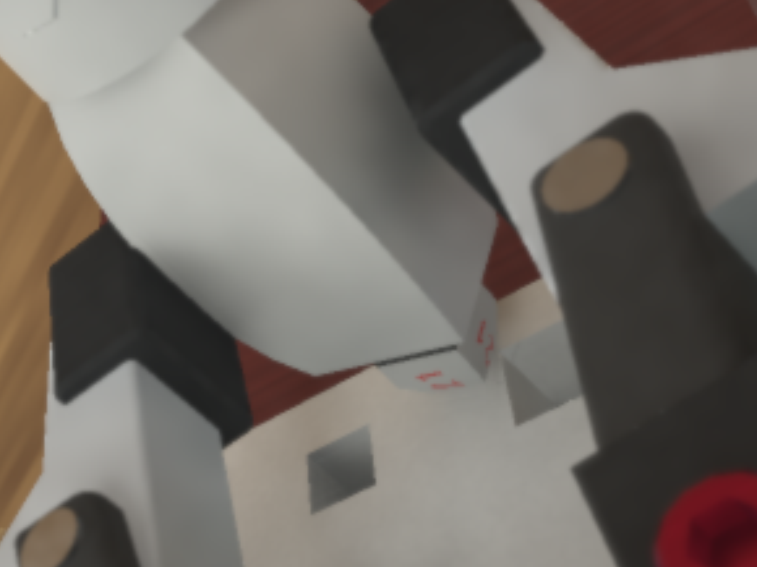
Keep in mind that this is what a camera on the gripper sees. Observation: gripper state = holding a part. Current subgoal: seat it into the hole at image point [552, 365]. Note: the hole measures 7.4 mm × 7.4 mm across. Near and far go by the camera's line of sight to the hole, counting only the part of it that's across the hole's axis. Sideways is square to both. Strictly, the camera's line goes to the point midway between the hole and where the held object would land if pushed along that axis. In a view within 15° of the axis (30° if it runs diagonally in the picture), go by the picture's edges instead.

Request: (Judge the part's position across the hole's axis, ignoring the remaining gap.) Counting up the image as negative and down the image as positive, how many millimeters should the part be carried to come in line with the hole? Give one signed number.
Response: -4.3 mm

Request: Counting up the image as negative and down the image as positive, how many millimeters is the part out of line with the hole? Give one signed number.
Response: +4.3 mm

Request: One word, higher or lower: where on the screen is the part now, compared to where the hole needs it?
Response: lower

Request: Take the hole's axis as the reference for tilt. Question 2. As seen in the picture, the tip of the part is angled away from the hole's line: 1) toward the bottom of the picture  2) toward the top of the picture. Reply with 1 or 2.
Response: 1

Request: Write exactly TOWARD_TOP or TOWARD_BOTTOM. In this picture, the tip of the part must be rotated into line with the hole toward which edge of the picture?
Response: TOWARD_TOP

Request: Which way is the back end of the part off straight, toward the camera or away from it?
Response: Away from the camera, by 5°.

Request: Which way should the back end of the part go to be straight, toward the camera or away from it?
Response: Toward the camera, by 5°.

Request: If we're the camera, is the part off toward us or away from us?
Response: away from us

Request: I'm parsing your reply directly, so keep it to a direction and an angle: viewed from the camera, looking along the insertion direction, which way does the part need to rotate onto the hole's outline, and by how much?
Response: counterclockwise 19°

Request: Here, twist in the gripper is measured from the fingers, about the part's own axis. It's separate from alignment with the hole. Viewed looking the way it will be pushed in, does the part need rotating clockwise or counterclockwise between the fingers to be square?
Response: counterclockwise

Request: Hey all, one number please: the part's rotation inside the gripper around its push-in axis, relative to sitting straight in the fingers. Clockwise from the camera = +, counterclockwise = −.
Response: 28°
